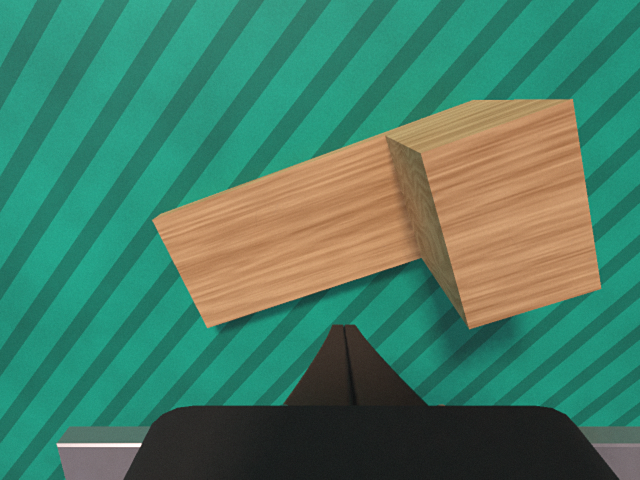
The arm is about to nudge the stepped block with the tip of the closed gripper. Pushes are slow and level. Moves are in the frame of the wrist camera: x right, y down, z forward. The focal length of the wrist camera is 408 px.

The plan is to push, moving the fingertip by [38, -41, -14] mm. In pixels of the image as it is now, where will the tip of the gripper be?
[457, 222]

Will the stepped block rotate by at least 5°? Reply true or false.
true

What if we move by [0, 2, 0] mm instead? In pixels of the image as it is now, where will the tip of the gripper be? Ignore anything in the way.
[343, 339]

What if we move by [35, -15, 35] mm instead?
[415, 282]

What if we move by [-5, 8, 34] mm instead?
[328, 335]

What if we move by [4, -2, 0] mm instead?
[355, 328]

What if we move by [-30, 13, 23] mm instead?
[270, 351]

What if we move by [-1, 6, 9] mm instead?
[338, 343]

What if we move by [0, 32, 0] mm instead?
[343, 418]
